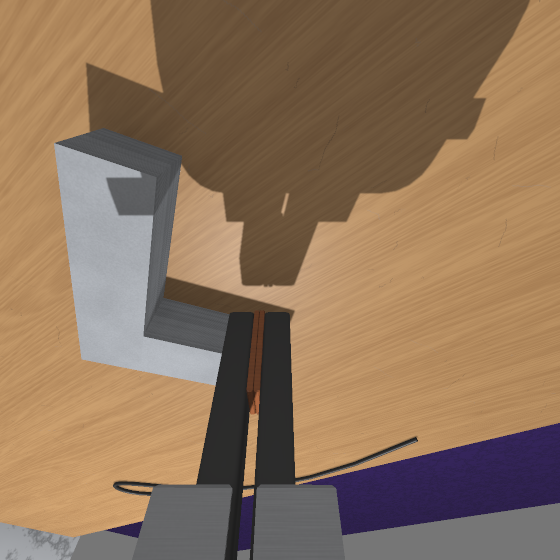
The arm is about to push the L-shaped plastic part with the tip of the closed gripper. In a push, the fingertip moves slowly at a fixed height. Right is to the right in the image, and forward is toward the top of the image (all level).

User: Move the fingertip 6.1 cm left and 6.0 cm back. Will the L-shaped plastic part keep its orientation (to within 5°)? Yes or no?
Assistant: No

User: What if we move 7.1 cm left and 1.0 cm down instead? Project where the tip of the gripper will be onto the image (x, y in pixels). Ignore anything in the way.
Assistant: (125, 308)

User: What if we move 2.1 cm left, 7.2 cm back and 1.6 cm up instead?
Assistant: (228, 426)

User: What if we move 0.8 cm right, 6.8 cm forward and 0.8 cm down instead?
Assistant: (275, 177)
